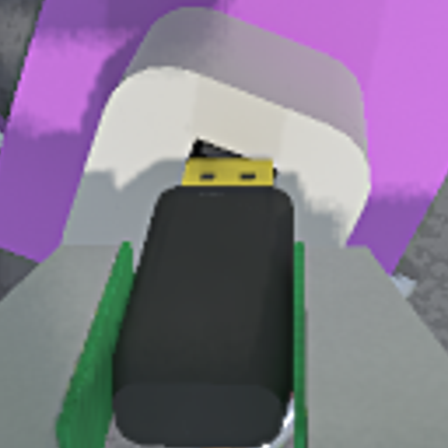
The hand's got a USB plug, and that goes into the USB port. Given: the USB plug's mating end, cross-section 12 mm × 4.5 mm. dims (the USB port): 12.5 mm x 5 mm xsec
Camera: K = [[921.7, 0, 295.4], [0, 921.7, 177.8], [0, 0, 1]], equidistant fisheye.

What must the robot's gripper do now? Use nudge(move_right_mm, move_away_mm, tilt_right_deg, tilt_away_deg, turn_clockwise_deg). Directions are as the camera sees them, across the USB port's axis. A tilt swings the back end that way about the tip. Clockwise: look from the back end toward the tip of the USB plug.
nudge(0.0, 0.0, -2, 2, 23)
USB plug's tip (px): x=230, y=173
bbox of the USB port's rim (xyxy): [184, 137, 279, 198]
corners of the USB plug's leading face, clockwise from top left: x=186, y=159, x=273, y=159, x=274, y=188, x=188, y=188
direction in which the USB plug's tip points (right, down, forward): [0.00, -0.43, 0.90]
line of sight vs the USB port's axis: 27 degrees
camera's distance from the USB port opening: 12.9 cm
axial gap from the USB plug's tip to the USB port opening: 1.8 mm
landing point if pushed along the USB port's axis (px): x=231, y=168
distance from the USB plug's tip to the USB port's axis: 0.0 mm
